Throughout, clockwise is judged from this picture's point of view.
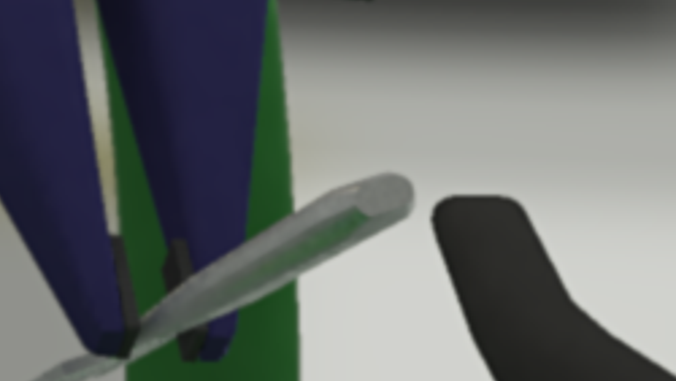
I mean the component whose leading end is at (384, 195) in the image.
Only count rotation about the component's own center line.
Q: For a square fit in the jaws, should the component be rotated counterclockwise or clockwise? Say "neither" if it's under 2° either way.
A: Clockwise
